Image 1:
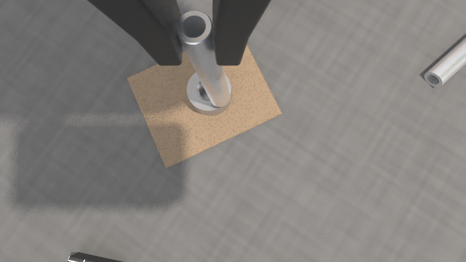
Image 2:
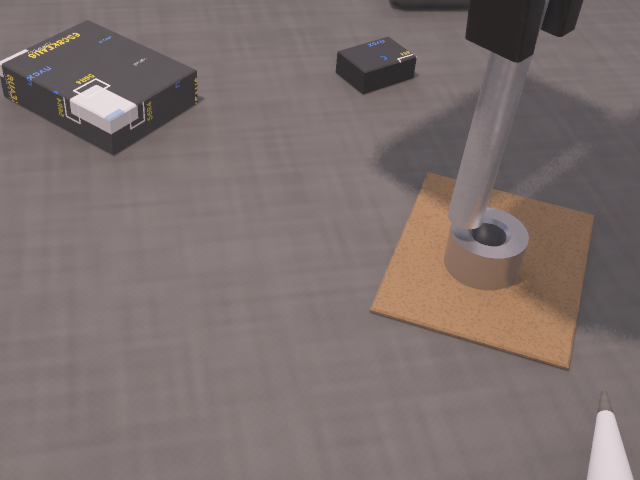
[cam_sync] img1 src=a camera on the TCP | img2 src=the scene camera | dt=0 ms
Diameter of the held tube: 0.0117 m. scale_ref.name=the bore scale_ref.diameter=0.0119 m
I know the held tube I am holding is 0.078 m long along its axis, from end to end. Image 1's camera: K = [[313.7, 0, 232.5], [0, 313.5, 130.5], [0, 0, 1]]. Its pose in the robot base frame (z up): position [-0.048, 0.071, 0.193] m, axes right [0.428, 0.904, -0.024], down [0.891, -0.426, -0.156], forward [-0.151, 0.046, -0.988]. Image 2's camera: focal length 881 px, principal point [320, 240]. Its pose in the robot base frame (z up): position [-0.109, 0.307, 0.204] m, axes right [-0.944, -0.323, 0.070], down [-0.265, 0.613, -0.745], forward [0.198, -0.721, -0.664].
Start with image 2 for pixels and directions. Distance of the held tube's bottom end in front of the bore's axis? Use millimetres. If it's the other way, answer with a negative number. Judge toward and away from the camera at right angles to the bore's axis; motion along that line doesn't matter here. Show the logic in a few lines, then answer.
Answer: Image 2: bottom at [465, 217], bore at [489, 231]
Image 1: bottom at [220, 96], bore at [208, 89]
Let g be the gap along the axis, d the offset away from image 2's camera, and s the offset to the right in image 2
s ≈ -8.8 mm
In image 2 it looks 2.5 mm out along the axis: 0.78 g + 0.63 d + 0.01 s = 2.5
In image 1 it looks 4.5 mm across the axis (right is positive): -0.99 d - 0.15 s = 4.5
Solving: g = 5.9 mm, d = -3.2 mm
So: +3.2

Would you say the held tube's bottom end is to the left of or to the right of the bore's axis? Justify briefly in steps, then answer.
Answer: Bottom at [465, 217], bore at [489, 231]
Gap along the axis ≈ 6.0 mm
Pushed straight in, it lands at [461, 231]
Its miss has a component of 27.1 px to the left
Scale that way ≈ 3.07 px/mm
Offset = 27.1 / 3.07 = 8.8 mm
So: Left

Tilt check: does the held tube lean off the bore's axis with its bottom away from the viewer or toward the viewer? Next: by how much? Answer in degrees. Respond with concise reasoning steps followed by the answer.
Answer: Bottom at [465, 217]
50 mm back along its center line: [502, 84]
If it were straight, that would be at [496, 85]
The difference has a component of 2.4 px away from the viewer
At about 1.78 px/mm, that's 2.4 / 1.78 = 1.3 mm
Its back end leans asin(1.3 / 50) = 1° that way, so its bottom points toward the viewer
So: Toward, 1°

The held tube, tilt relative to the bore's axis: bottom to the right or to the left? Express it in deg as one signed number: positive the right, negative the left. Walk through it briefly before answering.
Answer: Bottom at [465, 217]
50 mm back along its center line: [502, 84]
If it were straight, that would be at [496, 85]
The difference has a component of 6.1 px to the right
At about 3.51 px/mm, that's 6.1 / 3.51 = 1.7 mm
Its back end leans asin(1.7 / 50) = 2° that way, so its bottom points to the left
So: -2
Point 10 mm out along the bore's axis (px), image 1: [207, 83]
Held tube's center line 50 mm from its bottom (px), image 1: [207, 62]
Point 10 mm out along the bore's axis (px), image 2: [495, 208]
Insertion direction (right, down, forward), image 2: [-0.07, 0.74, 0.66]
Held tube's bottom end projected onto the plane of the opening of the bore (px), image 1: [220, 99]

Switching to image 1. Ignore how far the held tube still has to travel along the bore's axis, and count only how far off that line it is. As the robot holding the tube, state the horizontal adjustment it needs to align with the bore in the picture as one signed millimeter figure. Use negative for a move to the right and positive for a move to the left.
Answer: +4.8 mm

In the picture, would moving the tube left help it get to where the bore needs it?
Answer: Yes
